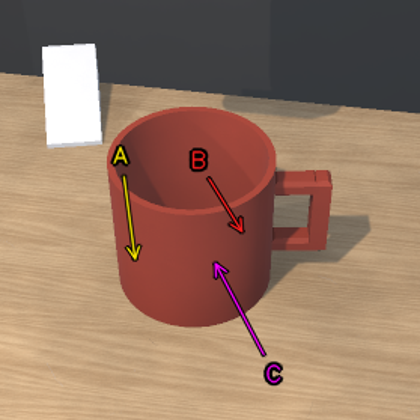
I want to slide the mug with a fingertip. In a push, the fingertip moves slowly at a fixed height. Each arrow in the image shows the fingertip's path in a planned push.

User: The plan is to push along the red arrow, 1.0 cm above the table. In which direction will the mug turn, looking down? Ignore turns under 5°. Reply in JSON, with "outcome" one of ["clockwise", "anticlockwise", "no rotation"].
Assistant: {"outcome": "clockwise"}
